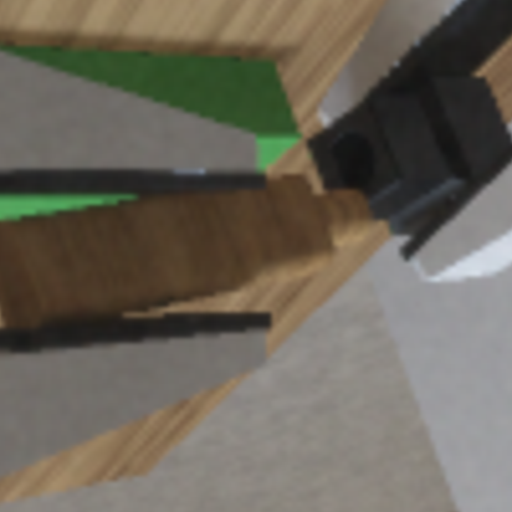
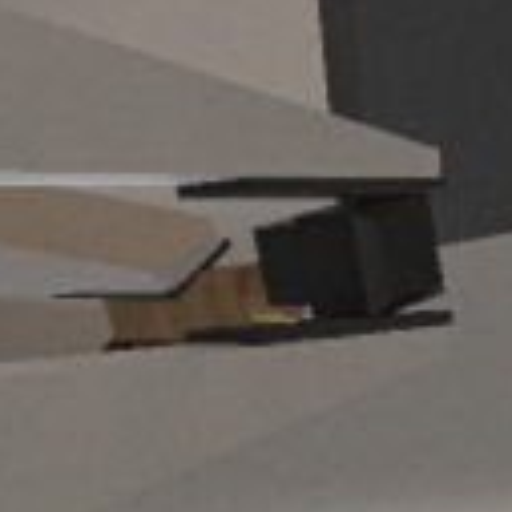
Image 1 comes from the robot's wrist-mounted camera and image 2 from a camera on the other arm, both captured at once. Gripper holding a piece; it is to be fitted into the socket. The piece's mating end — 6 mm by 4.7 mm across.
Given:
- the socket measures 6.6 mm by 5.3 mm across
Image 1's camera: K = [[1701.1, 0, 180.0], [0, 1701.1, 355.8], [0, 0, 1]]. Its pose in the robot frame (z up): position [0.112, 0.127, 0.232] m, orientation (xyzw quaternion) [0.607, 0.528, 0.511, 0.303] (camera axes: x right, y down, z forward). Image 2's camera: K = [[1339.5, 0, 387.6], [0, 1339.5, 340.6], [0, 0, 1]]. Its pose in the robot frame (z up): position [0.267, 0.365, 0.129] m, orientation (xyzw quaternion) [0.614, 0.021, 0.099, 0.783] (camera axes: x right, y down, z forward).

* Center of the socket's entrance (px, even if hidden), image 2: (287, 258)
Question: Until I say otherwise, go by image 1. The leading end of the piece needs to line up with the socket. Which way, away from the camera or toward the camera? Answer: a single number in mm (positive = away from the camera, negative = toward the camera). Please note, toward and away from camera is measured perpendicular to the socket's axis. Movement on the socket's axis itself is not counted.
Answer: +1
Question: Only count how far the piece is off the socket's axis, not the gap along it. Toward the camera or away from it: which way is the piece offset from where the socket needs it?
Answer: Toward
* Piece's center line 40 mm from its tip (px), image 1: (77, 266)
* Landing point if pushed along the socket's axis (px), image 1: (363, 214)
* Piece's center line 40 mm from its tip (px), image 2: (148, 306)
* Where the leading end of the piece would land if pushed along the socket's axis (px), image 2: (302, 298)
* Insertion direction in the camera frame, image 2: [0.69, 0.02, -0.72]
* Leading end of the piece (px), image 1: (351, 215)
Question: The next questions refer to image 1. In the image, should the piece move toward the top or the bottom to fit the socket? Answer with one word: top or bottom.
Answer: top
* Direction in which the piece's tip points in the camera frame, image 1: [0.72, -0.18, 0.67]
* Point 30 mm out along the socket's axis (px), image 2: (162, 263)
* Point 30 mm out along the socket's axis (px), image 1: (161, 171)
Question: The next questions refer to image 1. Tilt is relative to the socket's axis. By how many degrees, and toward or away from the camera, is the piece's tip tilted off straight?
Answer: 2 degrees, toward the camera.
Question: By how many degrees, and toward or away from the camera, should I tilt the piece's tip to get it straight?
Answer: 2 degrees, away from the camera.
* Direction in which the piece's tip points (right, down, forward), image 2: [0.64, -0.01, -0.77]
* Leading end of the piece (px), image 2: (292, 298)
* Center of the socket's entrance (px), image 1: (351, 161)
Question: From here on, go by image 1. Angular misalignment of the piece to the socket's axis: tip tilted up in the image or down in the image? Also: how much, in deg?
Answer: Up, 4°
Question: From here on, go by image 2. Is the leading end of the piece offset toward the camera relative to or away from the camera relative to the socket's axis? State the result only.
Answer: Away
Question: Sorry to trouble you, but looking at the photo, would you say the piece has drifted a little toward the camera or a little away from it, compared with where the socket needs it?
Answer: away
